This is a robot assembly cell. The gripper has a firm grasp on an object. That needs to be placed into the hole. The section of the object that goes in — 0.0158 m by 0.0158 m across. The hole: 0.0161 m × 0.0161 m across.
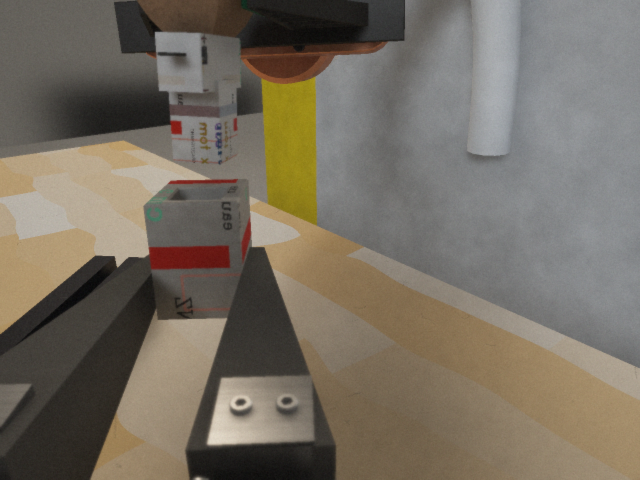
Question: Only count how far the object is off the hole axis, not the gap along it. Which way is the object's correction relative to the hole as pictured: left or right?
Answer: Left
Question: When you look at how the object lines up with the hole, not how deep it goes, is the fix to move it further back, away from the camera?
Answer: No
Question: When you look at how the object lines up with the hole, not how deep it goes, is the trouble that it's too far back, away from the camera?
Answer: Yes
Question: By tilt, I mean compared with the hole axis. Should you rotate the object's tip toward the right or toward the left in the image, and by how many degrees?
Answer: Toward the right, 2.2°
